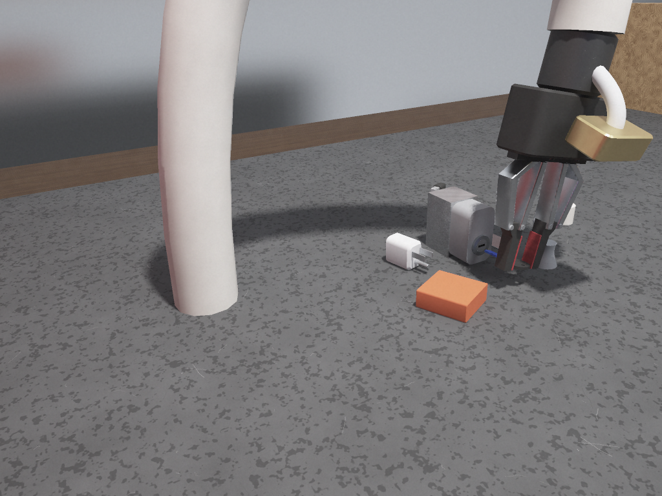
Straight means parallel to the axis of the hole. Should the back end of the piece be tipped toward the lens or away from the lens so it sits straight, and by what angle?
Toward the lens, 5°
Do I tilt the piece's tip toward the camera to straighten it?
No.
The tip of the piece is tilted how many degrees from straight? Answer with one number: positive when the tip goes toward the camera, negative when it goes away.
+5°
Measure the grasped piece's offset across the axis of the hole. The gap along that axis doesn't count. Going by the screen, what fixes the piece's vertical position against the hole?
Bring it higher
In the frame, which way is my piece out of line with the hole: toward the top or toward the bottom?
bottom
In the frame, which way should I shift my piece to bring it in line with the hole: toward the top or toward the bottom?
top
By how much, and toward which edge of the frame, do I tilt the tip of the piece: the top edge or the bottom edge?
4° toward the top edge
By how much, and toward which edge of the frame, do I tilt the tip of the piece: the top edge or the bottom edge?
4° toward the top edge
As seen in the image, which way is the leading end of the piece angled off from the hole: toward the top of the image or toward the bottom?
bottom
